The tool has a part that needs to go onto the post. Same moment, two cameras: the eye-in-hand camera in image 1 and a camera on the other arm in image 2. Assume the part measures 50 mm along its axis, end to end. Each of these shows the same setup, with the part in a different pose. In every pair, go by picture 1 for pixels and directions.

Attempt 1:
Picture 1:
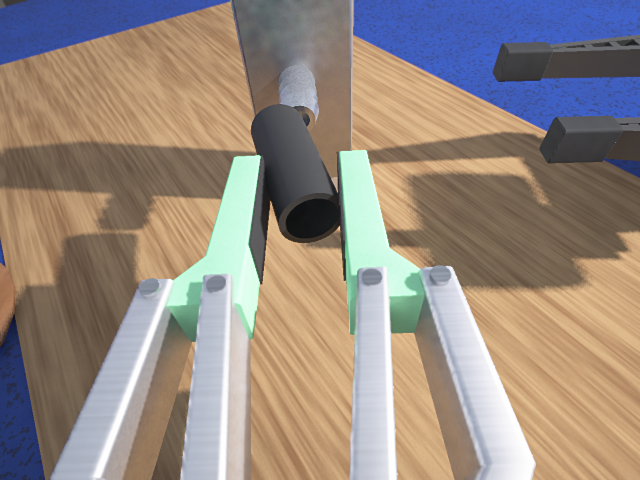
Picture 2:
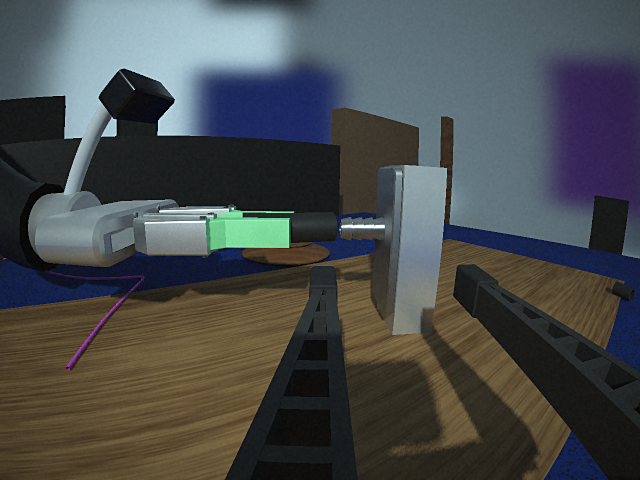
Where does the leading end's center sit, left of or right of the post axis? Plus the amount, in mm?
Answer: left, 8.5 mm
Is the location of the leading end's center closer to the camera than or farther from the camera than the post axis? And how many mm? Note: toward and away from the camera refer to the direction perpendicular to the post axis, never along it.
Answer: farther, 0.9 mm
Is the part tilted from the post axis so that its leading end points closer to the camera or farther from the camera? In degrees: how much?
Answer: farther, 1 degree
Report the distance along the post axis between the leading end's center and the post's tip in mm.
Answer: 4.1 mm

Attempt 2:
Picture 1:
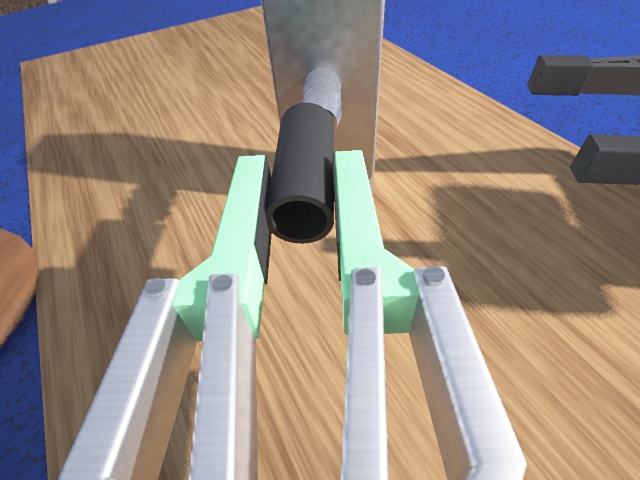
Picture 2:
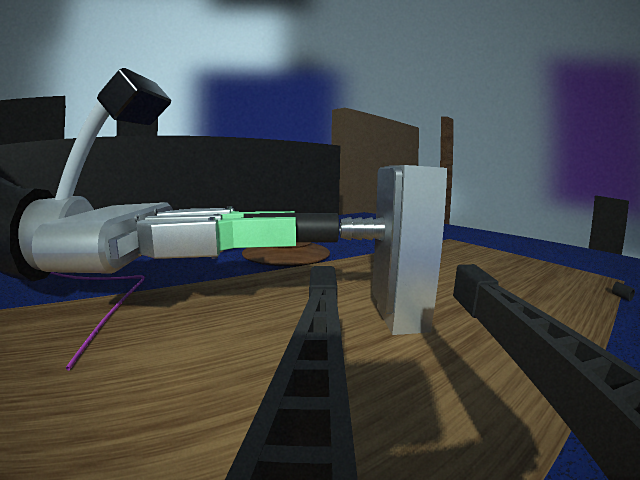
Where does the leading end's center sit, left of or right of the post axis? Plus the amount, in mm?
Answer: left, 5.0 mm
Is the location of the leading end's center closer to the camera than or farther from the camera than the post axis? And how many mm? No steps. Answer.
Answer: farther, 1.0 mm
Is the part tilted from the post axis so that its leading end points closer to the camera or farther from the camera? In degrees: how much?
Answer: 0 degrees
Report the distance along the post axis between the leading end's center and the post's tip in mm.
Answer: 1.5 mm

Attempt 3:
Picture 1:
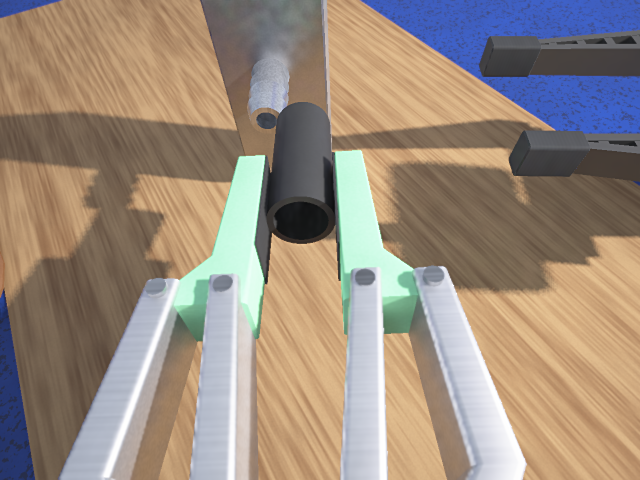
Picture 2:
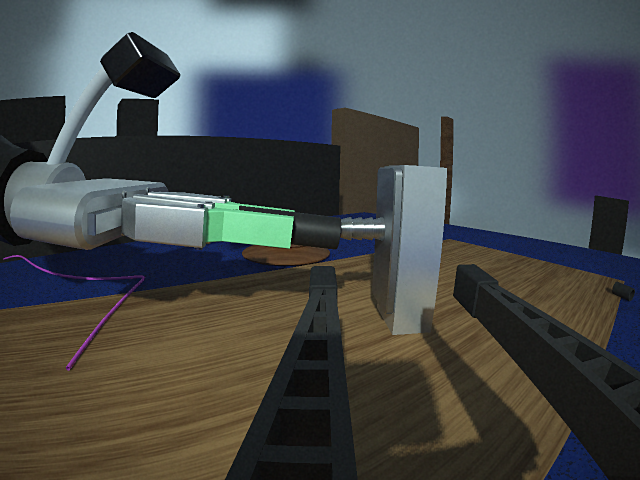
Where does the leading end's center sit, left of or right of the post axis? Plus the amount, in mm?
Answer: right, 13.9 mm
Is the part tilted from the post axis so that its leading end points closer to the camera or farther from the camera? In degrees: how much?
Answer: farther, 7 degrees
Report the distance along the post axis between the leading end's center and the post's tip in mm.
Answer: 3.1 mm

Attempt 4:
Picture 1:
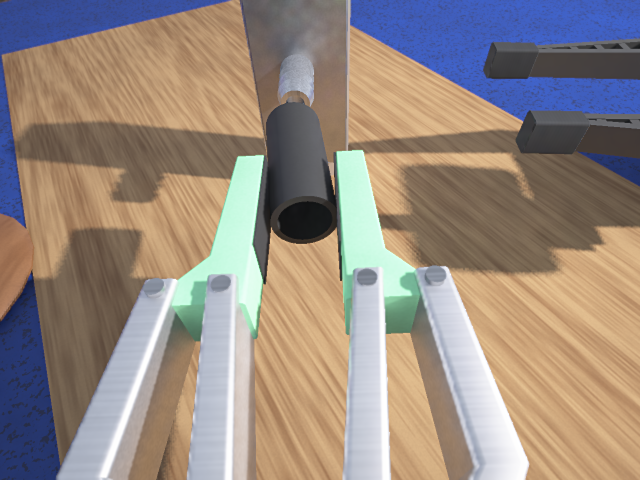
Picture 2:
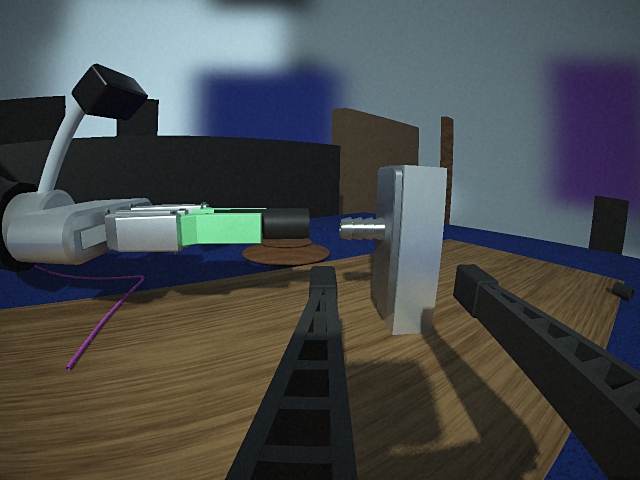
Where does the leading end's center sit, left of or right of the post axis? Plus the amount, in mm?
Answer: left, 0.5 mm
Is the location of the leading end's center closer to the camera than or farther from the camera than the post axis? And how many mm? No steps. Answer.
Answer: closer, 3.3 mm
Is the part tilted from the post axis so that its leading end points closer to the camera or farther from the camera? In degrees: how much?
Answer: farther, 1 degree
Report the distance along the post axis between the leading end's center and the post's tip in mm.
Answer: 22.0 mm

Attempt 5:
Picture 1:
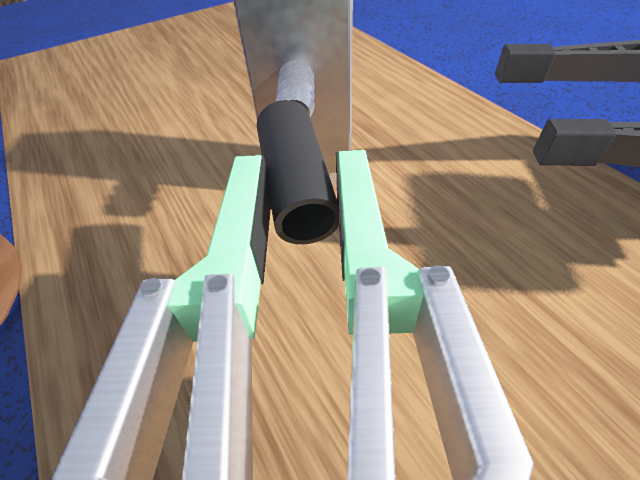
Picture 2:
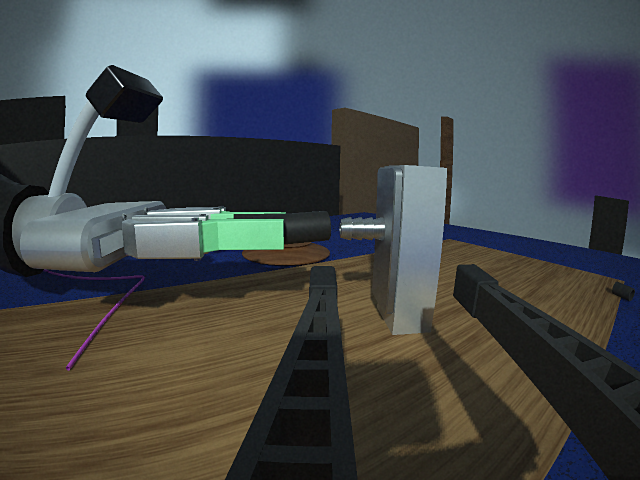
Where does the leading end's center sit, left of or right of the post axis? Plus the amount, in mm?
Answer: left, 3.8 mm
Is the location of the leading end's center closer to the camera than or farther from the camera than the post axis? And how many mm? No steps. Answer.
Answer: closer, 0.7 mm
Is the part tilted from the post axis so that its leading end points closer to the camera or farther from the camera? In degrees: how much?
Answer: closer, 1 degree
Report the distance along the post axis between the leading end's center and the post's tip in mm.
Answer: 8.7 mm
